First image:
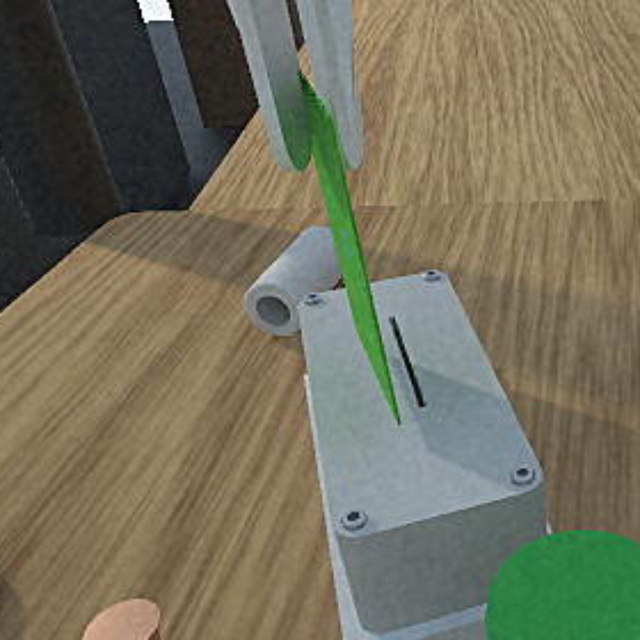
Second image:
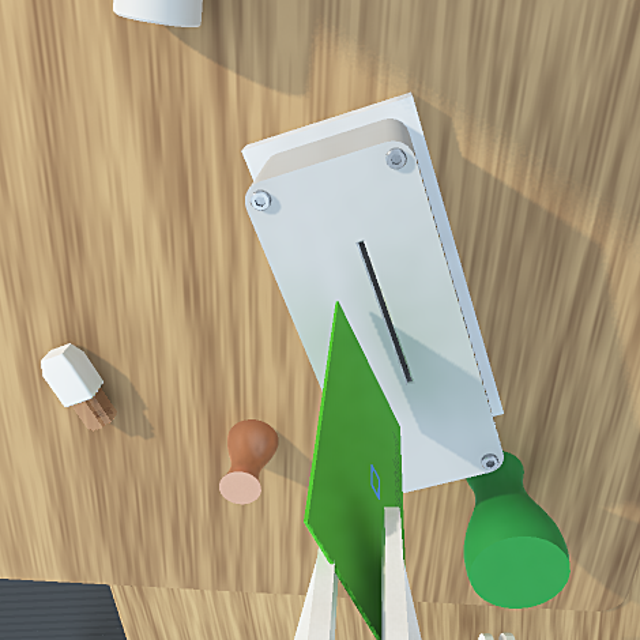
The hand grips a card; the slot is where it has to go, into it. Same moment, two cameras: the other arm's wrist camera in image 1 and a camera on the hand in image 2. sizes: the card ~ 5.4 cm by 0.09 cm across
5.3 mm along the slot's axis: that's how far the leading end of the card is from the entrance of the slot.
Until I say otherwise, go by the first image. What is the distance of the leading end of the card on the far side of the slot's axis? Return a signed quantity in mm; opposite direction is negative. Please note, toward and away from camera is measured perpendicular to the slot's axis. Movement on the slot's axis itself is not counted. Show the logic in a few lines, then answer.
The first image: tip at (377, 374), slot at (406, 357)
The second image: tip at (369, 366), slot at (386, 316)
Let g be the gap along the axis, d the offset away from the first image's camera, and s the offset to the right in the first image
s ≈ -9.5 mm
In the first image it looks -3.2 mm out along the axis: 0.85 g + 0.53 d + 0.01 s = -3.2
In the second image it looks 16.6 mm out along the axis: 0.48 g - 0.86 d - 0.18 s = 16.6
Solving: g = 5.3 mm, d = -14.4 mm
=> -14.4

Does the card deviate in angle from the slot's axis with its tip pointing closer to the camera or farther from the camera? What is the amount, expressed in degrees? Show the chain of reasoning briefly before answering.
If it were straight, the card would be seen about 57° from end-on
It's seen about 56° from end-on
Its rear end leans 57 - 56 = 1° closer to the camera, so its tip points farther from the camera
=> 1° farther

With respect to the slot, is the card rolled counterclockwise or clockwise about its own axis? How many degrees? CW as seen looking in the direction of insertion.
5° counterclockwise

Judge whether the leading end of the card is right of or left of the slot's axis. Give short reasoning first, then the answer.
Tip at (377, 374), slot at (406, 357)
Gap along the axis ≈ 5.3 mm
Pushed straight in, it lands at (380, 388)
Its miss has a component of 31.5 px left
Scale that way ≈ 3.31 px/mm
Offset = 31.5 / 3.31 = 9.5 mm
=> left

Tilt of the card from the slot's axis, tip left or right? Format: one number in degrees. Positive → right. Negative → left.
1

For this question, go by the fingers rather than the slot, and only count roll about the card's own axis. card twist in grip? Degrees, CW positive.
-24°

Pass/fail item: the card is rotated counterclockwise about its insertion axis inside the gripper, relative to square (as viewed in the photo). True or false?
True
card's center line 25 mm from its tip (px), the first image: (359, 302)
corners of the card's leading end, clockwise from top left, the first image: (357, 332), (359, 332), (400, 422), (397, 423)
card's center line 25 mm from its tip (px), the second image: (367, 416)
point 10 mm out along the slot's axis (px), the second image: (387, 331)
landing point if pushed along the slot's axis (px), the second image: (369, 358)

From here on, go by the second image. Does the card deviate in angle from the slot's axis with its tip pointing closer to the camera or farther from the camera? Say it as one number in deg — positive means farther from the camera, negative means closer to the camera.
-2

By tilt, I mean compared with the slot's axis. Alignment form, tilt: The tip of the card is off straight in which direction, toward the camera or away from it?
The tip is off straight by 2° toward the camera.
